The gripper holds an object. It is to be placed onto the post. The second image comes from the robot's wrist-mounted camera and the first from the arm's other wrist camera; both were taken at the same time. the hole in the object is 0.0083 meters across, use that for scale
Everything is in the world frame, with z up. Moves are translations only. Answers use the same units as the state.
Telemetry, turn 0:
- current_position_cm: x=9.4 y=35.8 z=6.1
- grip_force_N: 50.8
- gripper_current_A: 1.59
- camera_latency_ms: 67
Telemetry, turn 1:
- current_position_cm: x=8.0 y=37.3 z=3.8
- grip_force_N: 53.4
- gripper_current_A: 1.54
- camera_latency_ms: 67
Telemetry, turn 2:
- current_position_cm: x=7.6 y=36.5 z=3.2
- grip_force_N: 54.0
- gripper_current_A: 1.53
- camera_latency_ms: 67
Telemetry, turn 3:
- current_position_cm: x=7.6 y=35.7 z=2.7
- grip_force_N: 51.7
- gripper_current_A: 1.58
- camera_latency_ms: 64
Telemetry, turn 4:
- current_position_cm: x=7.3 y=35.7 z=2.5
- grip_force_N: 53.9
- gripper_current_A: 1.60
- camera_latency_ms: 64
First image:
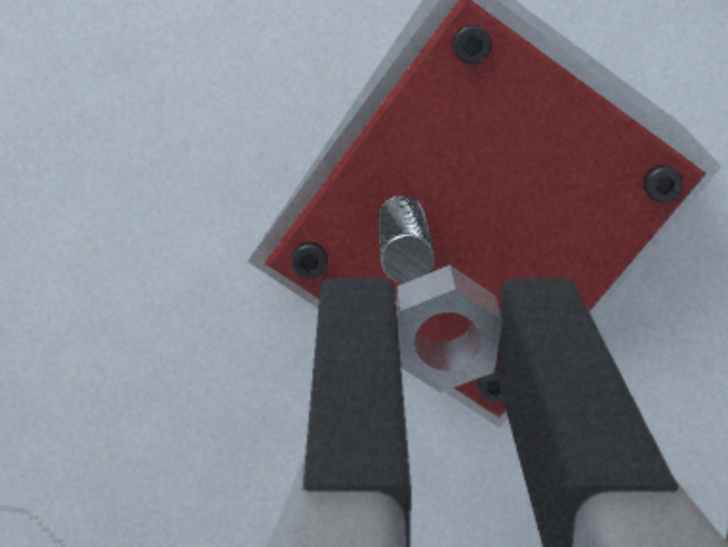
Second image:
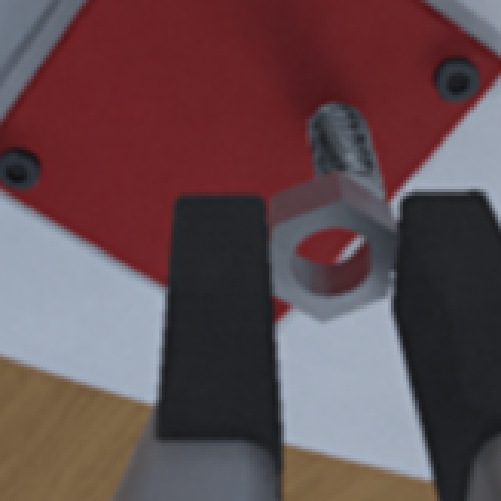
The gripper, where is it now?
x=7.3 y=35.7 z=2.5
